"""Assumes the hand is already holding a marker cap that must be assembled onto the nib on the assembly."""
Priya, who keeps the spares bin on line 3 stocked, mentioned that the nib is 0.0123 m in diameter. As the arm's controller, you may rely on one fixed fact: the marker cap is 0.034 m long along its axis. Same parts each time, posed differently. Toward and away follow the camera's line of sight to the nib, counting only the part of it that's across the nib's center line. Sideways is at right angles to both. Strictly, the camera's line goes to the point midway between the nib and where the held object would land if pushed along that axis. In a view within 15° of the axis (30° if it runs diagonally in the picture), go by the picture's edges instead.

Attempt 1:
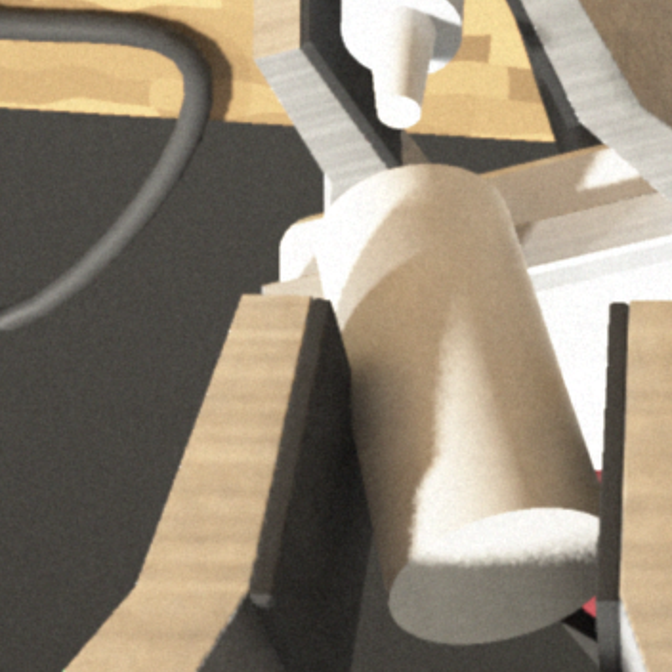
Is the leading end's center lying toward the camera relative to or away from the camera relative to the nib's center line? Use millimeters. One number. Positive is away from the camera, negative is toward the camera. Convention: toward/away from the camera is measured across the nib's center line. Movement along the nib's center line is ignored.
1

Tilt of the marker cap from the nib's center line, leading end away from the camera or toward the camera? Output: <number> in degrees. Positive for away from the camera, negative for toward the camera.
4

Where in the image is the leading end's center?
(414, 235)

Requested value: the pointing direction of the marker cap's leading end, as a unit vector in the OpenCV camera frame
[-0.28, -0.72, 0.63]

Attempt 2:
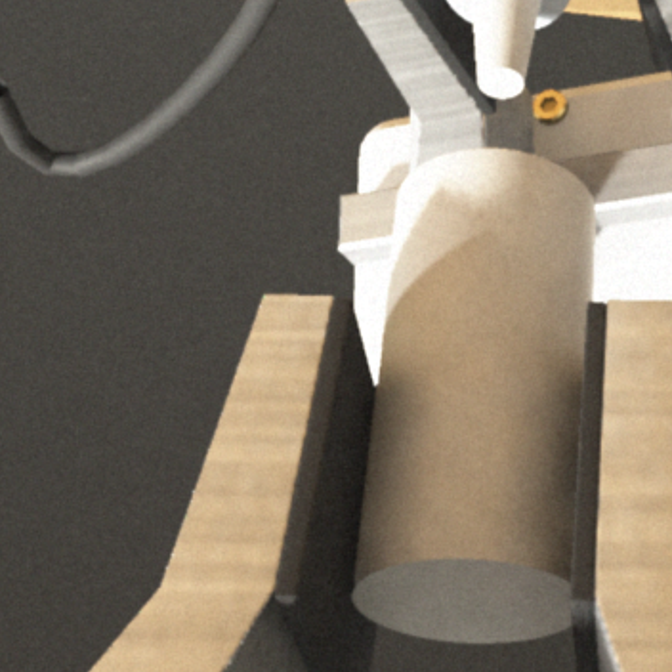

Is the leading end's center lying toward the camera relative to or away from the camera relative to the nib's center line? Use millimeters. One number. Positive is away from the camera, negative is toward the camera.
5

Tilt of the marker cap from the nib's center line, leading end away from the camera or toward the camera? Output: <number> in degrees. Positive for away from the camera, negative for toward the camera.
0

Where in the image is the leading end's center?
(497, 208)

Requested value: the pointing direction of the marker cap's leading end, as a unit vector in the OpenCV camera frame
[0.01, -0.84, 0.54]

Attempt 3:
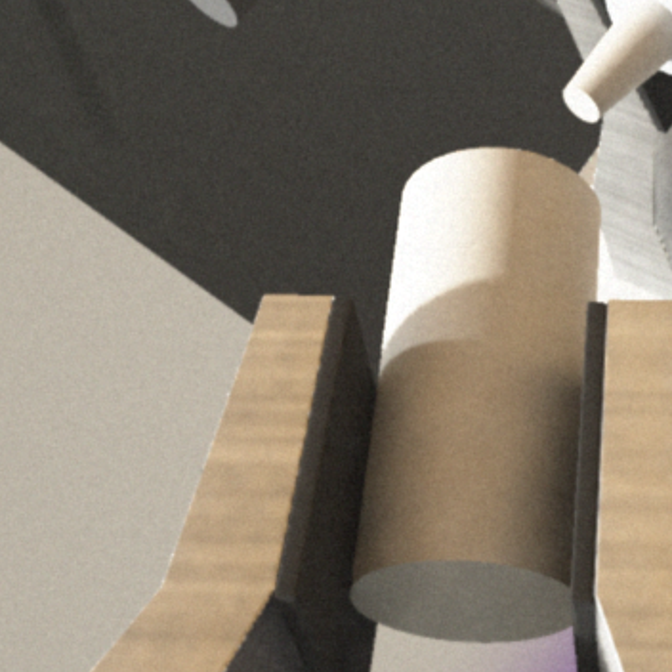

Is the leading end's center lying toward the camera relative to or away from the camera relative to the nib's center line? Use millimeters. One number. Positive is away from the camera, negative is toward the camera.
1

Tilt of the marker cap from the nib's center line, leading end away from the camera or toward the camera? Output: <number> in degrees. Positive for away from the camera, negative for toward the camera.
19

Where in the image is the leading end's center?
(502, 207)

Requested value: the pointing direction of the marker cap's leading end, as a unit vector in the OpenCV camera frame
[0.03, -0.85, 0.53]

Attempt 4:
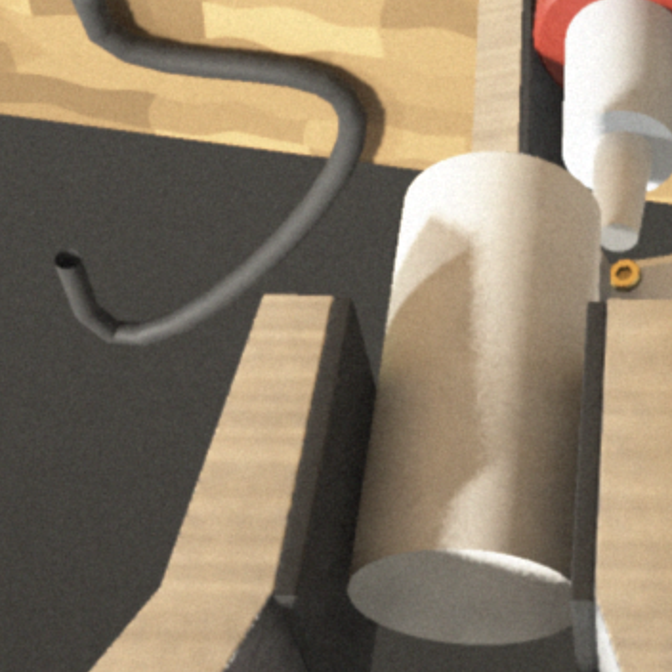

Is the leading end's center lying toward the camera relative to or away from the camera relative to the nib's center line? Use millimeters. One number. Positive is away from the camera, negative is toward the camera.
-9

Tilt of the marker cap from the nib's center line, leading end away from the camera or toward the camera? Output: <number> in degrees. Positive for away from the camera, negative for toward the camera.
-5

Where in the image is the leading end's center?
(503, 213)

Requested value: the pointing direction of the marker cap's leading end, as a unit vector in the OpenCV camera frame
[0.03, -0.82, 0.57]
